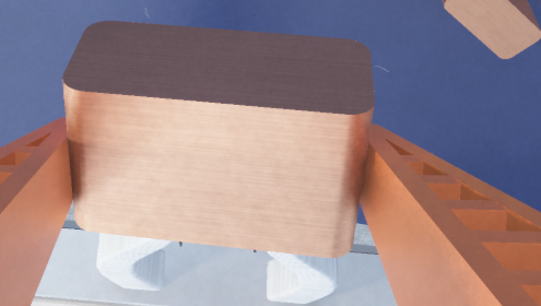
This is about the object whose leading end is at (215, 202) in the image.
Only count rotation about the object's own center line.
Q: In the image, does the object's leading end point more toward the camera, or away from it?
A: away
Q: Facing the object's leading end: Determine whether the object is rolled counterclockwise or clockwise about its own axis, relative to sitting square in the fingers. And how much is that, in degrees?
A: counterclockwise, 6°
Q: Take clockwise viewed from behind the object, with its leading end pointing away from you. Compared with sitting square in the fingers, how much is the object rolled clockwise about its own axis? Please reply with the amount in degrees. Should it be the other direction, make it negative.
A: +6
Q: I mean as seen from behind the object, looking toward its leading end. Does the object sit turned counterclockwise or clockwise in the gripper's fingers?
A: clockwise
